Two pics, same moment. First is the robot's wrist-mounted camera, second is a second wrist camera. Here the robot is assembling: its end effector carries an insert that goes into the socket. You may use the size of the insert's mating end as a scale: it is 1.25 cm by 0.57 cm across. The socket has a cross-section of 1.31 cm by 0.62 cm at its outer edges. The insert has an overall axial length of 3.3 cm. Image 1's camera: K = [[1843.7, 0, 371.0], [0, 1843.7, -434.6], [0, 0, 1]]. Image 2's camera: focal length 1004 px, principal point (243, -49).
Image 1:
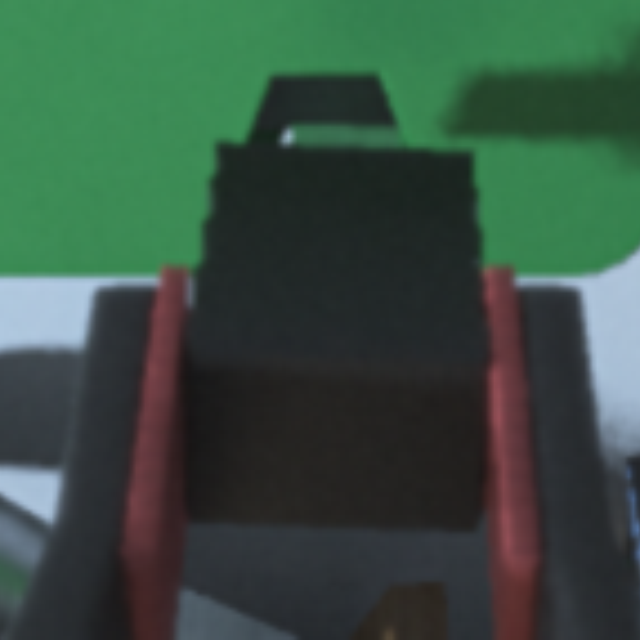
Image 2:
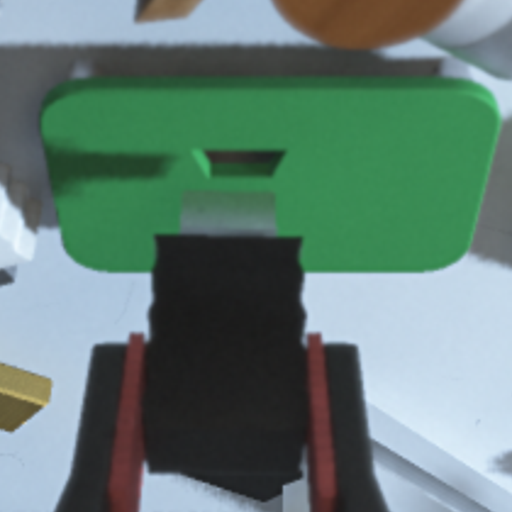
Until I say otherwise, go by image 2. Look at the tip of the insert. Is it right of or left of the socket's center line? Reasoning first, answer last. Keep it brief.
Leading end at (228, 203), socket at (239, 164)
Gap along the axis ≈ 6.9 mm
Pushed straight in, it lands at (228, 162)
Its miss has a component of 10.8 px left
Scale that way ≈ 7.03 px/mm
Offset = 10.8 / 7.03 = 1.5 mm
Answer: Left
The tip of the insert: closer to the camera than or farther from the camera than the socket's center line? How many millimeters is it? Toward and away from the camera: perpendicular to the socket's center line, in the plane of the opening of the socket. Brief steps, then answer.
Image 2: leading end at (228, 203), socket at (239, 164)
Image 1: leading end at (344, 158), socket at (326, 110)
Let g be the gap along the axis, d the offset away from image 2's camera, and s the offset to the right in image 2
s ≈ -1.5 mm
In image 2 it looks 5.2 mm out along the axis: 0.79 g + 0.62 d = 5.2
In image 1 it looks 3.5 mm out along the axis: 0.47 g - 0.88 d + 0.03 s = 3.5
Solving: g = 6.9 mm, d = -0.4 mm
Answer: Closer, 0.4 mm
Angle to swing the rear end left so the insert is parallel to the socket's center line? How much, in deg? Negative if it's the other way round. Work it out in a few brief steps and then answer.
Leading end at (228, 203)
30 mm back along its center line: (225, 422)
If it were straight, that would be at (225, 422)
The difference has a component of 0.0 px left
At about 8.78 px/mm, that's 0.0 / 8.78 = 0.0 mm
Its rear end leans asin(0.0 / 30) = 0° that way
Answer: 0
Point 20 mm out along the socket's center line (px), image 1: (319, 248)
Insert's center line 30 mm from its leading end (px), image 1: (337, 408)
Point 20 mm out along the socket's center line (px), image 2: (239, 291)
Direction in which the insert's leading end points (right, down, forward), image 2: [0.00, -0.64, 0.77]
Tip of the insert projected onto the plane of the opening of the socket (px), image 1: (345, 114)
